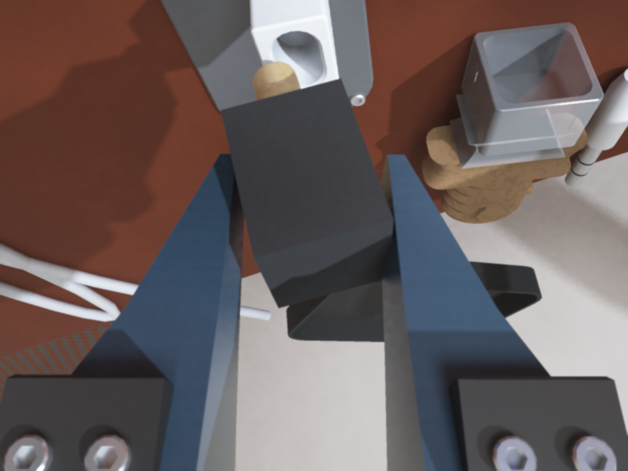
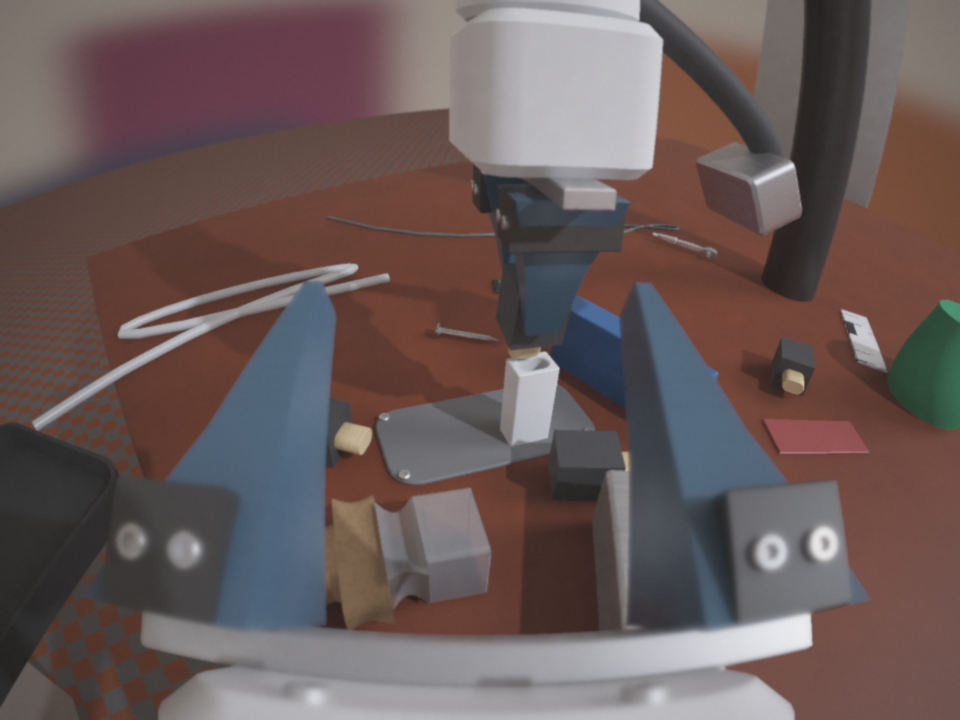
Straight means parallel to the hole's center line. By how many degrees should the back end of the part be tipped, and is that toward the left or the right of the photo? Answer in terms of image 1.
9°, toward the left.

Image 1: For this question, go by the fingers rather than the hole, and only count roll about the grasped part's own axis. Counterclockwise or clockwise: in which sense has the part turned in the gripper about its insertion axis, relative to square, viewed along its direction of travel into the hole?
Counterclockwise

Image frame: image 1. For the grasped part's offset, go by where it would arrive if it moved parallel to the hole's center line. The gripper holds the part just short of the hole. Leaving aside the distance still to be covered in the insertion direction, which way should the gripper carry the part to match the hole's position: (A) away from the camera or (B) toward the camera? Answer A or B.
B

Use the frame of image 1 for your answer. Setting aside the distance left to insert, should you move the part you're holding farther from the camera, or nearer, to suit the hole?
Nearer

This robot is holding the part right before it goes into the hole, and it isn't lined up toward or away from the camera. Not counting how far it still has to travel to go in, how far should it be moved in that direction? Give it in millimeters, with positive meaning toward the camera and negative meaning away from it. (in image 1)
+2.9 mm

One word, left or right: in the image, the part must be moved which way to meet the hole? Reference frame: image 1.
right

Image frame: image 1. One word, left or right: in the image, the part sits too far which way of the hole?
left

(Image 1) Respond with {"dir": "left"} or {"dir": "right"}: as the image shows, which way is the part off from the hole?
{"dir": "left"}

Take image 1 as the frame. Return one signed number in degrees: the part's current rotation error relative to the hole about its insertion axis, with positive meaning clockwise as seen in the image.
4

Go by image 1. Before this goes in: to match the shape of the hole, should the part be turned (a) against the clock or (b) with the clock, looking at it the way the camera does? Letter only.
a

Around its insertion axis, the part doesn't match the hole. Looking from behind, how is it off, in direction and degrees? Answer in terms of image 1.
Clockwise by 4°
